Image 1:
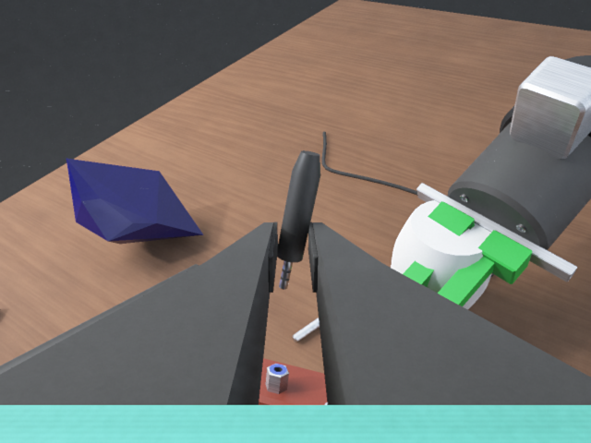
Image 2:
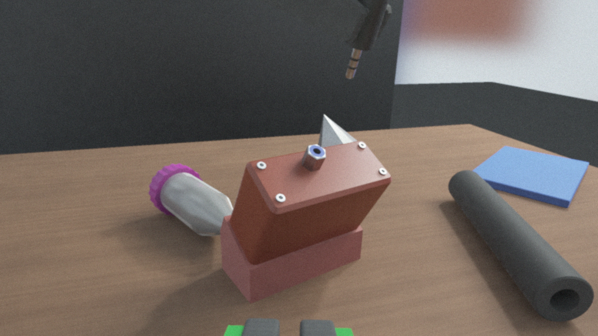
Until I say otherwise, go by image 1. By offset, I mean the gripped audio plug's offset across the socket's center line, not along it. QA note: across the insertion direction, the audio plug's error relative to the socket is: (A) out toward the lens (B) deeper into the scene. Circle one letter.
A
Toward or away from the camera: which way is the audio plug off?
Toward the camera
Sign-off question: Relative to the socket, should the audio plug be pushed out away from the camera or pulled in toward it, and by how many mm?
Out away from the camera, 2.1 mm
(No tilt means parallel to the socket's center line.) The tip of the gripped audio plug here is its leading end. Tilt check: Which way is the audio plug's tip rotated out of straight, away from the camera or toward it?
The tip is rotated 5° away from the camera.
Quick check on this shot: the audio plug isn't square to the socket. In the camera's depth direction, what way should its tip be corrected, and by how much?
Toward the camera, 5°
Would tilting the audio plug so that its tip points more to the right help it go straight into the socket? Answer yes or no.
yes
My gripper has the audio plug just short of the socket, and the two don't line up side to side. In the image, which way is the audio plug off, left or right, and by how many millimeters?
Left, 1.5 mm
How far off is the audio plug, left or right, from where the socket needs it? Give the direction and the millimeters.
1.5 mm left
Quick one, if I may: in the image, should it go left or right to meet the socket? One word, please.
right
